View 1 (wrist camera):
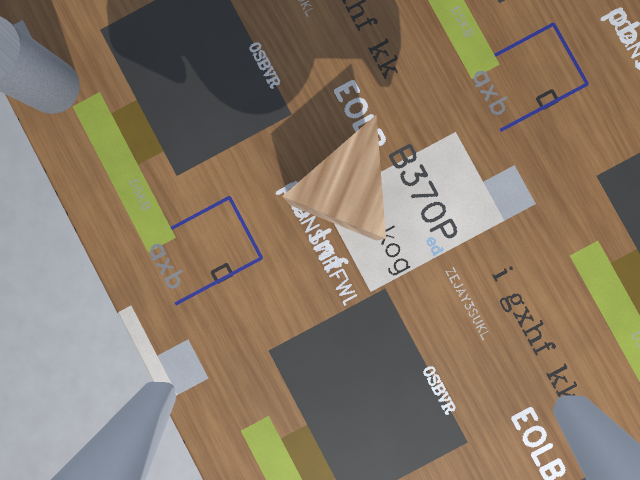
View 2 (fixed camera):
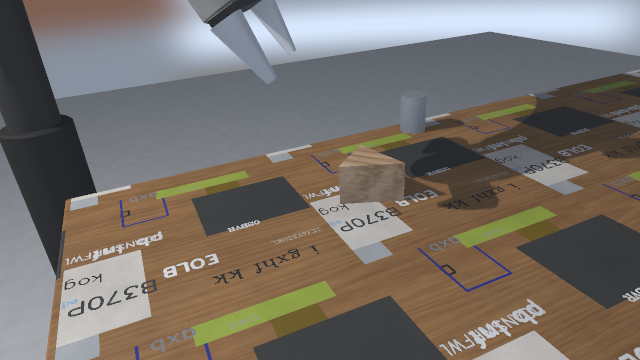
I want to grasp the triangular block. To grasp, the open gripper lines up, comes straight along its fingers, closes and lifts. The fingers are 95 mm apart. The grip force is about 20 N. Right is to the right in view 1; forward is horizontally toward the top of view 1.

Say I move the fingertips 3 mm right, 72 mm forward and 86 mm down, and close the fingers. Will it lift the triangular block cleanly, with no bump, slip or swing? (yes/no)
no
